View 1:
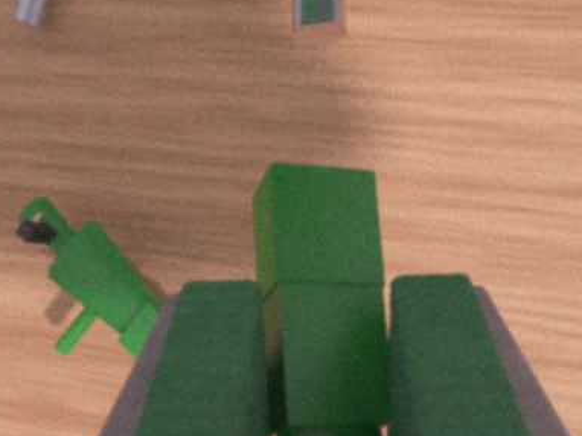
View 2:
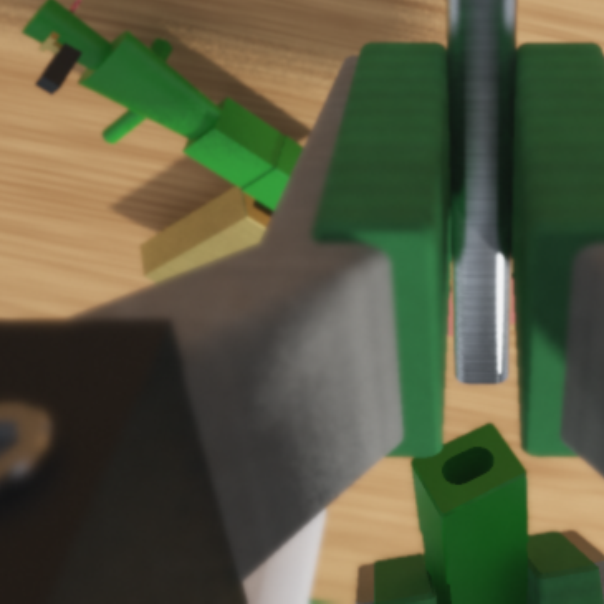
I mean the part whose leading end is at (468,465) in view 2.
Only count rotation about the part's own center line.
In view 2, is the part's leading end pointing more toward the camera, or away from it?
Toward
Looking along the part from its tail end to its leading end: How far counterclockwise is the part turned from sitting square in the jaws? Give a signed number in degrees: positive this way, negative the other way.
-18
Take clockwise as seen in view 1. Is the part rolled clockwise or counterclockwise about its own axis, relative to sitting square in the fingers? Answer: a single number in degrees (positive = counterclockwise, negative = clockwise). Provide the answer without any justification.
-18
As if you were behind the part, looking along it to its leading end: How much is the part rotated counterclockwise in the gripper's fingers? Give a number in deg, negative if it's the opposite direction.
-18
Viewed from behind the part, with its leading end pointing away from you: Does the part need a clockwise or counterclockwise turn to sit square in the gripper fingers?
Counterclockwise
